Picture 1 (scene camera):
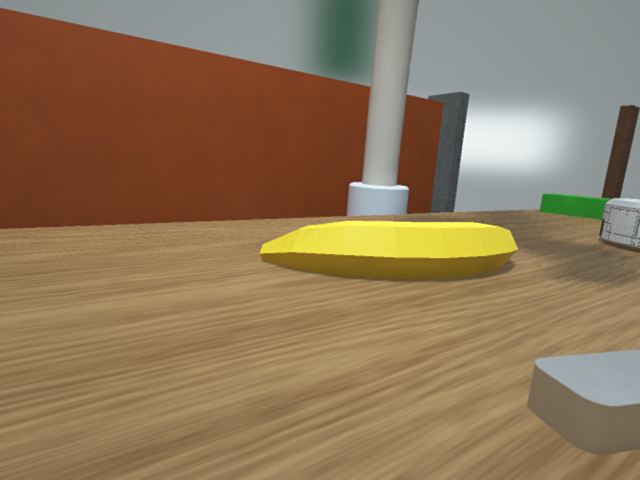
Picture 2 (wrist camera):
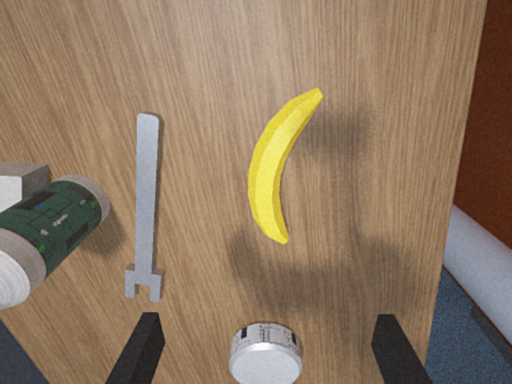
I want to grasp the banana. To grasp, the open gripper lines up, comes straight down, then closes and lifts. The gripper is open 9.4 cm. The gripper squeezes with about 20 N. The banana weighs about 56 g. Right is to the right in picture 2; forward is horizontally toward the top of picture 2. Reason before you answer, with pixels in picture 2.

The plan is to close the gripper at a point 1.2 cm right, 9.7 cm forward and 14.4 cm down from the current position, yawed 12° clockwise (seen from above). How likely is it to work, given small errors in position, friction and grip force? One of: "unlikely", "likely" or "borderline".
Open fingertips: (222, 60) and (343, 86)
Their height above the table: 0.8 cm
Way in: clear.
The fingers overlap it by 0.3 cm from their tips.
They only catch its edge, so the first finger pushes it aside.
Answer: unlikely
